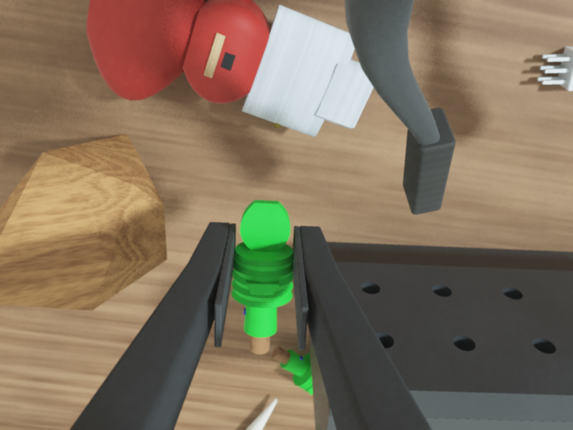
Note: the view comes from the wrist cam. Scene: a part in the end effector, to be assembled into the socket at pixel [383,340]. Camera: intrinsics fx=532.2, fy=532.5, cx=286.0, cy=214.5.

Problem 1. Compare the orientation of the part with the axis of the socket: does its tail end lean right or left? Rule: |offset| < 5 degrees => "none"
none
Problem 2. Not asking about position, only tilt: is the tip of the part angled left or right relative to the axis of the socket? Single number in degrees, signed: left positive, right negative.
-1
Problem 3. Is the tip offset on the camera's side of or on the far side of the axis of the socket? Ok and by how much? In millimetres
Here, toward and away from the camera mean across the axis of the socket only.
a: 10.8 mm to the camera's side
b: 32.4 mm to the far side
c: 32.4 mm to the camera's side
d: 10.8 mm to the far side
a
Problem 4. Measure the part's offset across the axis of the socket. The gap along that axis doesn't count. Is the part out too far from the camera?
No
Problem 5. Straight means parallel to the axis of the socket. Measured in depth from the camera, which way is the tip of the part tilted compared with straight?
Toward the camera
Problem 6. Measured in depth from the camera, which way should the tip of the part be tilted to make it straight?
Away from the camera
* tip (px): (259, 349)
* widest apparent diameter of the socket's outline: 23 px
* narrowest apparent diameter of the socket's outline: 15 px
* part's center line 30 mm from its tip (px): (264, 238)
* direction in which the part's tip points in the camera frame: [-0.06, 0.95, 0.31]
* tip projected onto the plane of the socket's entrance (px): (259, 351)
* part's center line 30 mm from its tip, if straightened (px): (263, 251)
